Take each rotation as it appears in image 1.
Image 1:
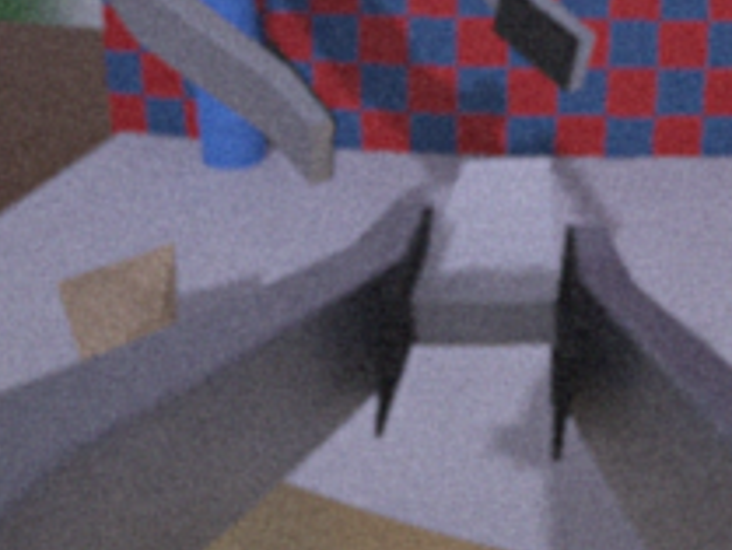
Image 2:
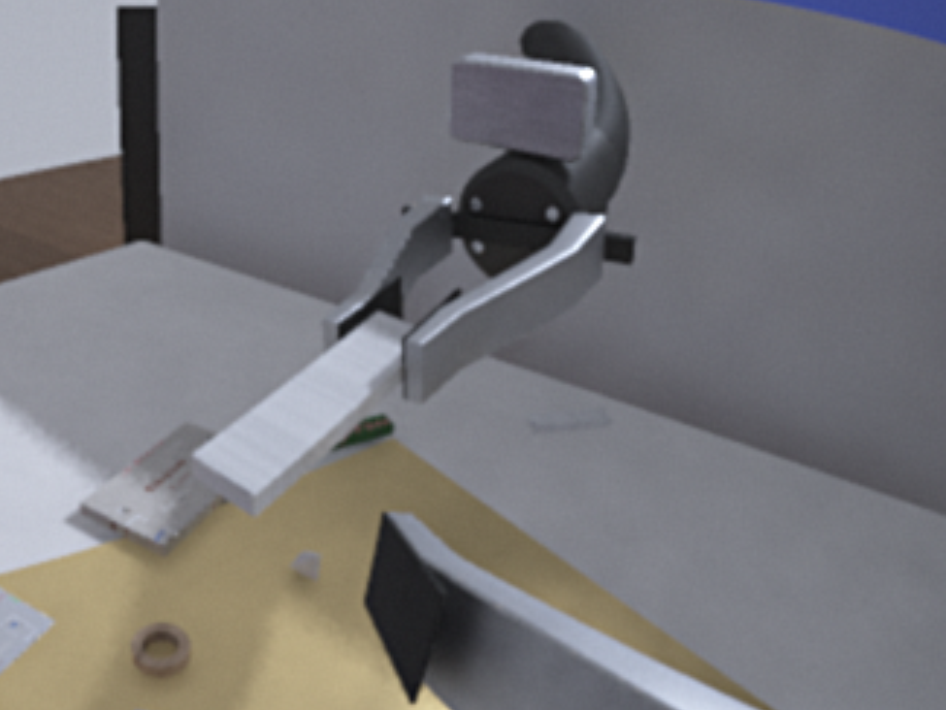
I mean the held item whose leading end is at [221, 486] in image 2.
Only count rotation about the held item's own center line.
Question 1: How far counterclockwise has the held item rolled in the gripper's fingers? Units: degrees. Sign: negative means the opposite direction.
10
